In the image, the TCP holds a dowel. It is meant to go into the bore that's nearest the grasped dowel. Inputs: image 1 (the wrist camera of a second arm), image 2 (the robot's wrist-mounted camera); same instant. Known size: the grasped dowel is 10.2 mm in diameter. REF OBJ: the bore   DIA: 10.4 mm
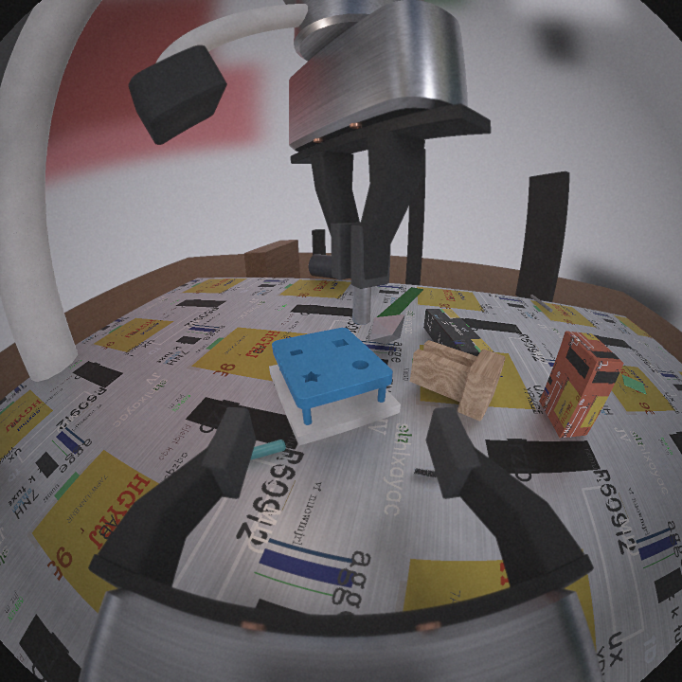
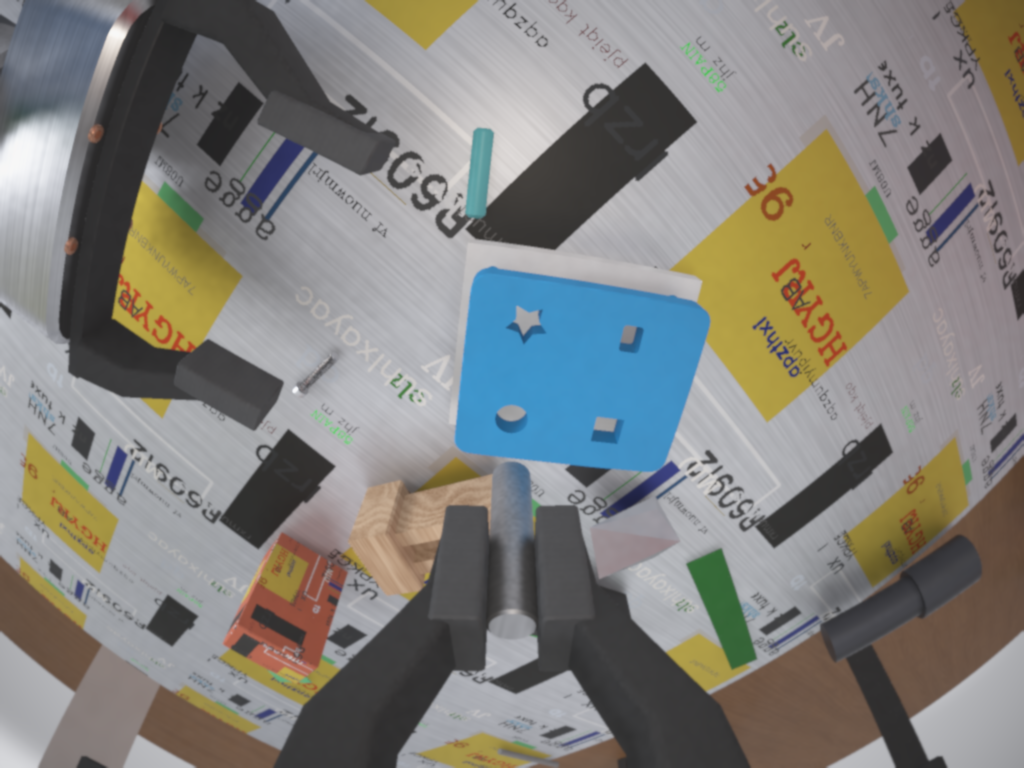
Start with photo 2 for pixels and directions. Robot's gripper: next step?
It's lined up and straight, so slide it straight in.
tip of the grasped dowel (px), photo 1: (361, 321)
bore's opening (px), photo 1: (360, 364)
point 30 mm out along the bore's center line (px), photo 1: (361, 320)
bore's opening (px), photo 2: (511, 419)
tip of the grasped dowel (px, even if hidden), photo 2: (511, 475)
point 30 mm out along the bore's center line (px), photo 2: (511, 477)
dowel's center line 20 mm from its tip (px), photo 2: (511, 526)
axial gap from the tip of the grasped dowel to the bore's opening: 29 mm
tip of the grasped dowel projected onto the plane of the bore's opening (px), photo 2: (511, 419)
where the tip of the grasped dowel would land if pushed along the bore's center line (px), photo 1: (360, 364)
